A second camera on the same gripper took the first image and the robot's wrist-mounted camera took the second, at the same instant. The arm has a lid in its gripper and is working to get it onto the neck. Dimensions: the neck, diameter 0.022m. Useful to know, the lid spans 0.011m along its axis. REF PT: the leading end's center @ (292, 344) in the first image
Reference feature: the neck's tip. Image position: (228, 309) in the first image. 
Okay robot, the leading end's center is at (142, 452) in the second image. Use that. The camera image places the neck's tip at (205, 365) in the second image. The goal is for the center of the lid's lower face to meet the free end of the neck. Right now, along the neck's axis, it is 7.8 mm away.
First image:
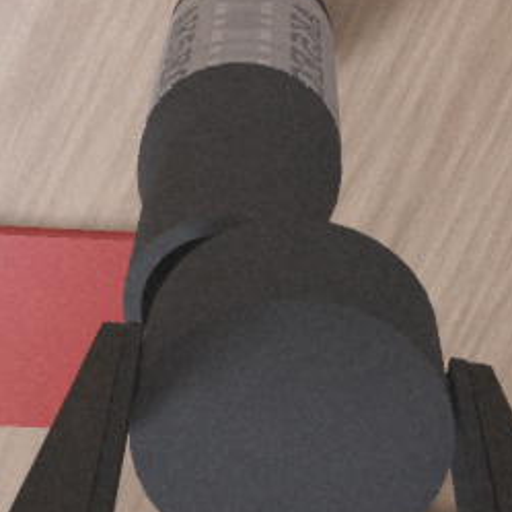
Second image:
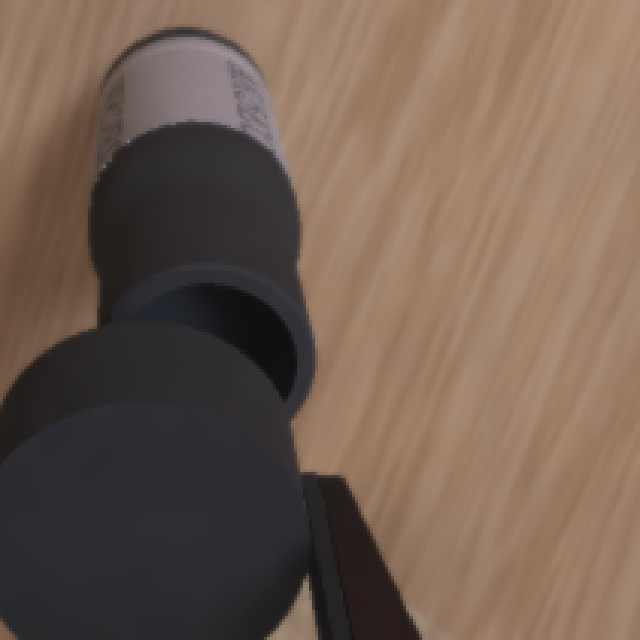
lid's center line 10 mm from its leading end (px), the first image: (292, 428)
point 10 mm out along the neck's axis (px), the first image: (221, 384)
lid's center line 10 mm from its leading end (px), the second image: (142, 538)
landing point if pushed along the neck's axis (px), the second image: (142, 396)
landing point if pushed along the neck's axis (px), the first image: (292, 287)
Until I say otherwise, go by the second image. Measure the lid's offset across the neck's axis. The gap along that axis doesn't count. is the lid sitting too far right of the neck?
no
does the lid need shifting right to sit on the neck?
yes
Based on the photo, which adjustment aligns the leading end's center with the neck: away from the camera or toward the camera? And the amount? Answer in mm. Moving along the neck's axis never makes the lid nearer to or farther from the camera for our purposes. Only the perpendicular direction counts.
toward, 3.2 mm
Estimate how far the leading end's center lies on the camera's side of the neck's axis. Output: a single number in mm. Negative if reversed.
-3.2
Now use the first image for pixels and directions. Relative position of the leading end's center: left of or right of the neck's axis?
right
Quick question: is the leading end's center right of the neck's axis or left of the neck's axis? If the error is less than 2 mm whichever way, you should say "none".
right
